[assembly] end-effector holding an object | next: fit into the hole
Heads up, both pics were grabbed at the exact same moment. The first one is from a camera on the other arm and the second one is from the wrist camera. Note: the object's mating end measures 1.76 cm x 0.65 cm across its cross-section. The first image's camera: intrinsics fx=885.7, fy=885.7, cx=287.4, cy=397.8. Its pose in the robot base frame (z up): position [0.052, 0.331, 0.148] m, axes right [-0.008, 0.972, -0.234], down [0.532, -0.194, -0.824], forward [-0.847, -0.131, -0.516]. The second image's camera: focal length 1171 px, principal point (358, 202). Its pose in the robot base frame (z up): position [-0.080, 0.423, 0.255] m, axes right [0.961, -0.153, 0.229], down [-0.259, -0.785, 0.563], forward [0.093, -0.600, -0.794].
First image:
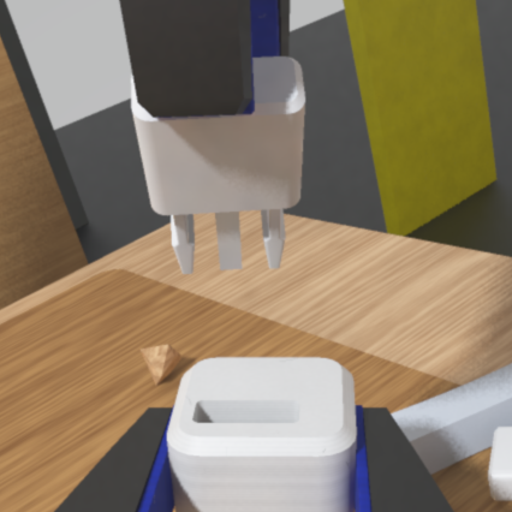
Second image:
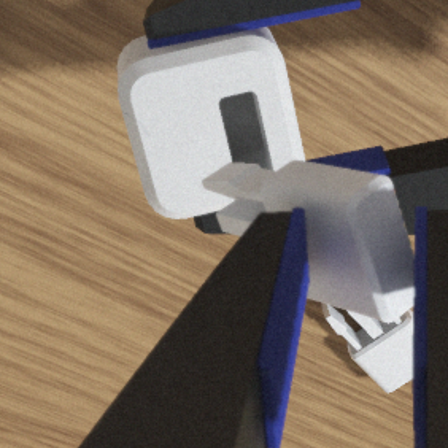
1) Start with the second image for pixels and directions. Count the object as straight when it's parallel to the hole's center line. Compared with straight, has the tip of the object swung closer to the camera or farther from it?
farther
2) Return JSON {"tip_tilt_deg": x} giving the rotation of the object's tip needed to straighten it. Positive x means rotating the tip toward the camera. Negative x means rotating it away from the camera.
{"tip_tilt_deg": 2}
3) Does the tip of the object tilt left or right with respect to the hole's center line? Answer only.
left
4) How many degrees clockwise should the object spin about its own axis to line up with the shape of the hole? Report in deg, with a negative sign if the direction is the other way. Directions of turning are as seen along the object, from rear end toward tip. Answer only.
7
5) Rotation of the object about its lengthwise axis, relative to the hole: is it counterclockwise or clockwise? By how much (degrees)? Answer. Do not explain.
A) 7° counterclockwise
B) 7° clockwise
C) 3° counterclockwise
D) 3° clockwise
A
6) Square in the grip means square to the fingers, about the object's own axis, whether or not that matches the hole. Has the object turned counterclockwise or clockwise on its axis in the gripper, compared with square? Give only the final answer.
counterclockwise
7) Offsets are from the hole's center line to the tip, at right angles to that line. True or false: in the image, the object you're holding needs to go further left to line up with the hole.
False
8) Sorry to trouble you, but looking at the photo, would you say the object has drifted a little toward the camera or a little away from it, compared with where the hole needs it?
away
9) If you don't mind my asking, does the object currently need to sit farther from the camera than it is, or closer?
closer
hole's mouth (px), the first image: (246, 411)
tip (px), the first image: (230, 254)
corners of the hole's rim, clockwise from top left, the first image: (196, 400), (300, 400), (299, 423), (191, 422)
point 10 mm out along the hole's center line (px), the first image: (244, 361)
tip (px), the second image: (231, 212)
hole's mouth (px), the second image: (247, 139)
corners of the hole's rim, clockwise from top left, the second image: (217, 98), (255, 89), (275, 179), (238, 188)
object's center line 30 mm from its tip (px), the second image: (352, 242)
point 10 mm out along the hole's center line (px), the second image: (253, 158)
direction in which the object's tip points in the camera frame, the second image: [-0.68, -0.14, 0.72]
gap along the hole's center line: 27 mm
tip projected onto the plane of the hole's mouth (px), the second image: (218, 156)
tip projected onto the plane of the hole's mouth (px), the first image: (238, 393)
